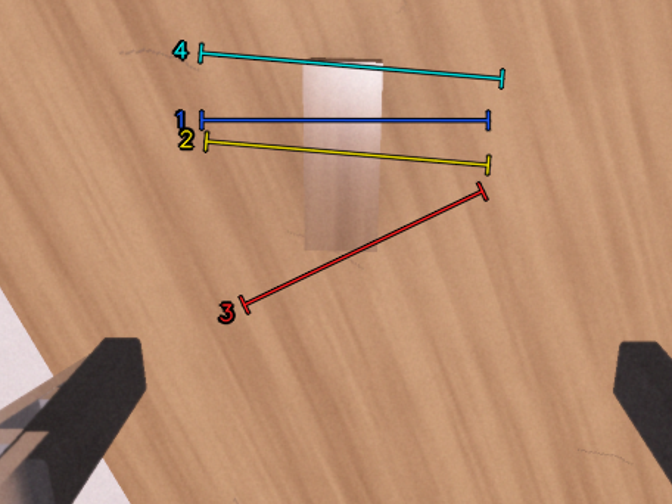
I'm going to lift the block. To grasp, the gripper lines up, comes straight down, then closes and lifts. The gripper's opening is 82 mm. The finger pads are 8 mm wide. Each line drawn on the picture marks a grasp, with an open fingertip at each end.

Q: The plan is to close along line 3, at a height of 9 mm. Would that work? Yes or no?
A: No
